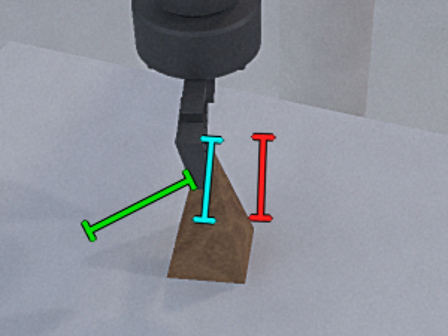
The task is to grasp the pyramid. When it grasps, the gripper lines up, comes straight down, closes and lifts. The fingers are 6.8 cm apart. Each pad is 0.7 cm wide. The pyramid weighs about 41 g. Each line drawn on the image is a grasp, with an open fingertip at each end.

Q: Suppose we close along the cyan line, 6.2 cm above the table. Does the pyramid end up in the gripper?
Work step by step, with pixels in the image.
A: Open fingertips: (204, 220) and (211, 139)
Way in: clear.
The fingers overlap it by 2.1 cm from their tips.
Width at the pads: 1.6 cm
Once gripped, the pads press on it about 15° from head-on.
Weight: about 41 g
Center of mass: (209, 225), 0.1 cm horizontally from the middle of where it's gripped
The pads can hold that.
Answer: Yes.
